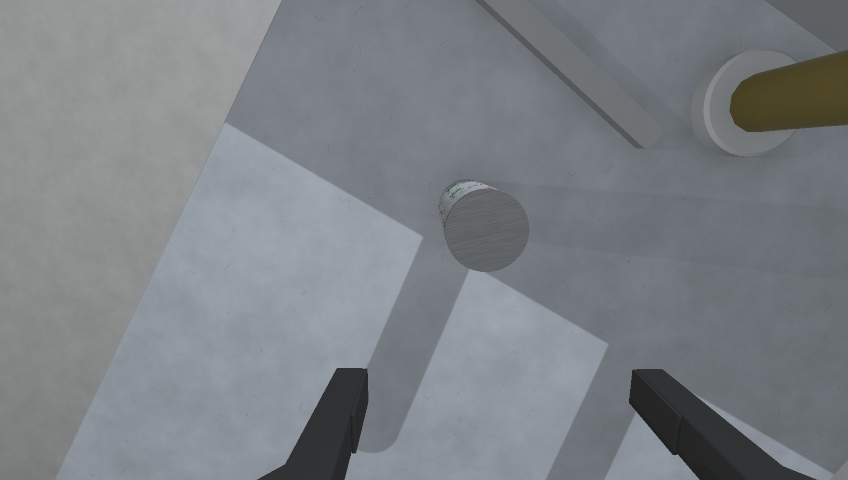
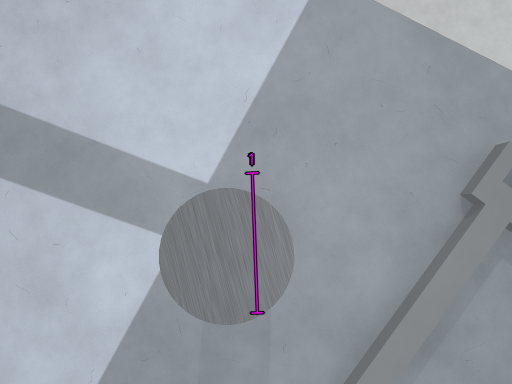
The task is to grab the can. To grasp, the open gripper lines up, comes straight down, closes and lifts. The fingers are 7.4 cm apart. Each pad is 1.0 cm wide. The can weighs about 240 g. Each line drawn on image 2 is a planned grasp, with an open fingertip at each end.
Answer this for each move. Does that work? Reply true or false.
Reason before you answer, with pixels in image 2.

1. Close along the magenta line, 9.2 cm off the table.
Open fingertips: (252, 173) and (257, 312)
Way in: clear.
The fingers overlap it by 4.2 cm from their tips.
Width at the pads: 5.1 cm
Once gripped, the pads press on it about 10° from head-on.
Weight: about 240 g
Center of mass: (237, 238), 1.1 cm horizontally from the middle of where it's gripped
The pads can hold that.
Answer: true
